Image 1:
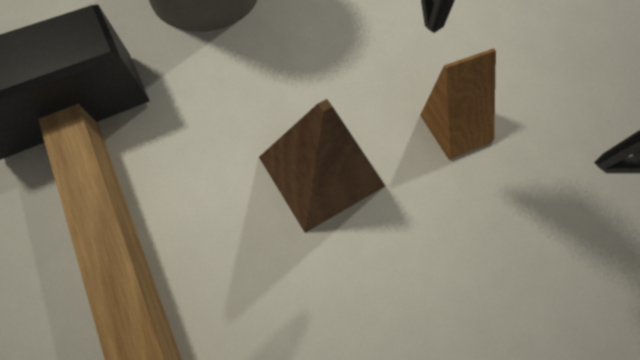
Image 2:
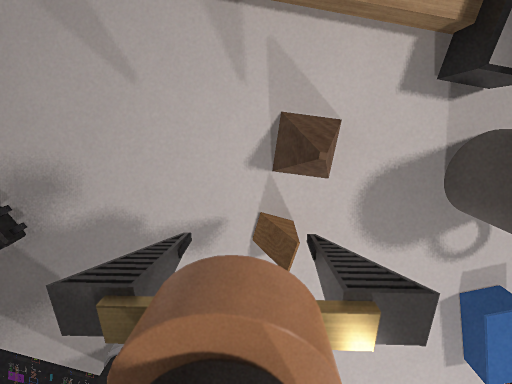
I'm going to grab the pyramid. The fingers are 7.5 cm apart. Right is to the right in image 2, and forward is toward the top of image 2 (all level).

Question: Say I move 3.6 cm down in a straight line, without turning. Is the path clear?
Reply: Yes.
